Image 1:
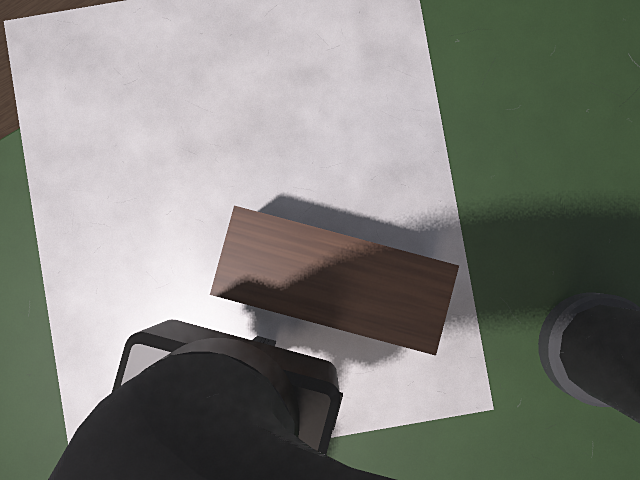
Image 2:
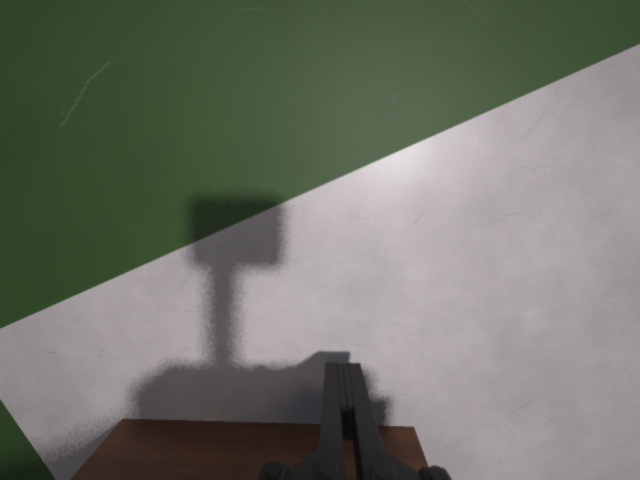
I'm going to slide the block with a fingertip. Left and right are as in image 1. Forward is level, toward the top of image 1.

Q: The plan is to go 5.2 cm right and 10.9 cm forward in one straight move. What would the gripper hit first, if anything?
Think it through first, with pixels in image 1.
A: Path of the gripper's tip: (264, 347) to (328, 212)
Height above the table: 1.5 cm to 1.5 cm
After 2.8 cm, a finger hits the block at (269, 307).
Answer: The block
